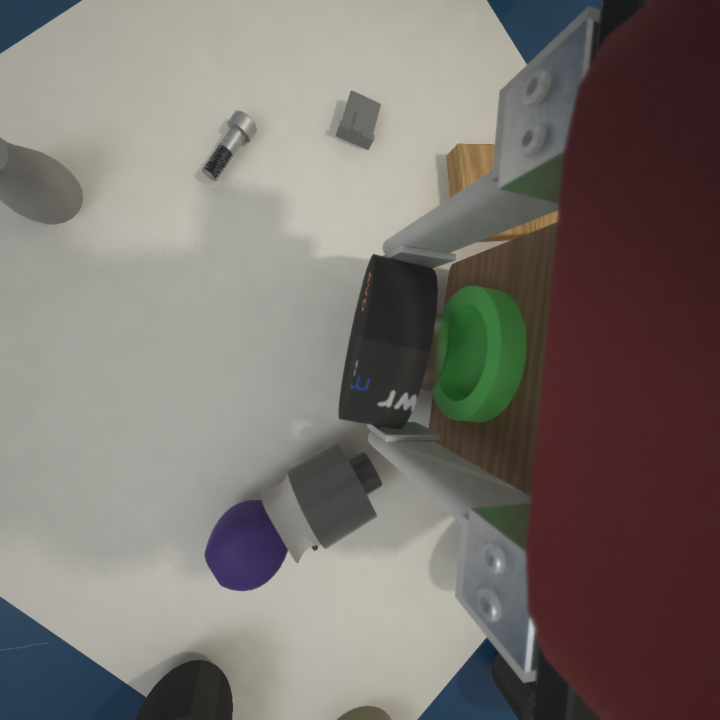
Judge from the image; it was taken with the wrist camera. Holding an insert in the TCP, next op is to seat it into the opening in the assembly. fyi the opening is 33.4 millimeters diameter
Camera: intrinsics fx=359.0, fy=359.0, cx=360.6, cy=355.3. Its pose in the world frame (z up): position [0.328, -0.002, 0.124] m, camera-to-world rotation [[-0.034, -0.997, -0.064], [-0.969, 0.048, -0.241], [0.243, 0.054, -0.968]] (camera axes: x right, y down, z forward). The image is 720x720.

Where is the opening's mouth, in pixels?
(458, 352)
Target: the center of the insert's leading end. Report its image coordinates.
(433, 353)
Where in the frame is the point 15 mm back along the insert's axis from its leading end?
(393, 344)
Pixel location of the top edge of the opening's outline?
(465, 304)
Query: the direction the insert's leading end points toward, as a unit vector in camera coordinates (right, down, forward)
[0.97, 0.20, 0.15]
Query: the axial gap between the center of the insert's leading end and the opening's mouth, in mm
6.2
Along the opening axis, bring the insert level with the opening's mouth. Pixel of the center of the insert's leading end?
(448, 355)
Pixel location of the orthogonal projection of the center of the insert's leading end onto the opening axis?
(442, 350)
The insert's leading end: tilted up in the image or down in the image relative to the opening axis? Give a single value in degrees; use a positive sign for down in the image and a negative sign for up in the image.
+4
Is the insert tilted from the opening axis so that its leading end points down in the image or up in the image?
down
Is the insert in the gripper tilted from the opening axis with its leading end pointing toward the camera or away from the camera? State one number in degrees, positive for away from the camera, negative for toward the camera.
-6
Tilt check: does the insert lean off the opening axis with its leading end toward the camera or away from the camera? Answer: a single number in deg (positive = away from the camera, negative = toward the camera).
-6
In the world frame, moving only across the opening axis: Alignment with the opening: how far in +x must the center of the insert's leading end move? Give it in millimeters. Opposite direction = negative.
+1.2
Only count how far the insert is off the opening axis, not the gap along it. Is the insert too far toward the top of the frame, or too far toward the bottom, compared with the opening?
Too far toward the bottom
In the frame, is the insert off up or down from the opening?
down
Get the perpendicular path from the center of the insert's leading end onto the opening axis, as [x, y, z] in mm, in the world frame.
[1.2, -0.2, 6.7]
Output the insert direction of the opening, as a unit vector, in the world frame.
[-0.16, -0.99, 0.00]
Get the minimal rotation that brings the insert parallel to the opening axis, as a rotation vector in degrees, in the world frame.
[6, -1, 4]
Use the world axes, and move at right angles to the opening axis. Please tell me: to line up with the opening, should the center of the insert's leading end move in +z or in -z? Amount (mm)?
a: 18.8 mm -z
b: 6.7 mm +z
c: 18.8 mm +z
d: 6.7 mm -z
b
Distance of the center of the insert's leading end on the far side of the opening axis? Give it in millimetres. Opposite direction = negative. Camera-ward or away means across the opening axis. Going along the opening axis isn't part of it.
+6.7
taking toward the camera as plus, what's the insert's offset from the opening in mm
-6.7 mm
